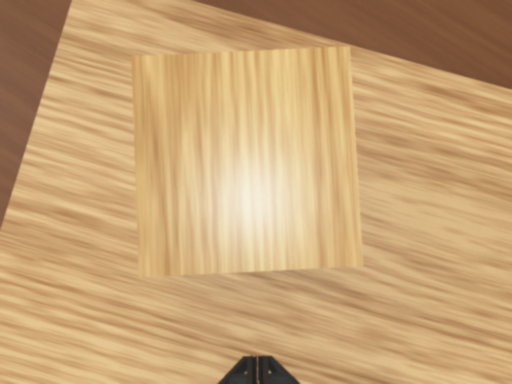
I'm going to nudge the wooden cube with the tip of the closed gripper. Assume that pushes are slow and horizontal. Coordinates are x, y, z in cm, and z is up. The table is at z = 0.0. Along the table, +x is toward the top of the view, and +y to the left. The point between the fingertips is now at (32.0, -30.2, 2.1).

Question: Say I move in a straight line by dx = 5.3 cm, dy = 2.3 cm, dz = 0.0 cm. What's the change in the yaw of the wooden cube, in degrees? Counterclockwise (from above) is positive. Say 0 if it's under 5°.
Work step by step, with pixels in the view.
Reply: The push goes from (257, 361) to (201, 227).
In the view, it goes mostly up.
The center of mass is at (248, 171).
The push's line passes left of the center of mass.
Pushing up, left of the center of mass, turns it clockwise.
Answer: -13

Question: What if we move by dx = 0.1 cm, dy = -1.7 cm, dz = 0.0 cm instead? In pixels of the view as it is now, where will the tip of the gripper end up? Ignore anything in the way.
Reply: (301, 358)

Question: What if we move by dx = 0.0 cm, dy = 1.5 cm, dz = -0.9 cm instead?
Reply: (222, 351)
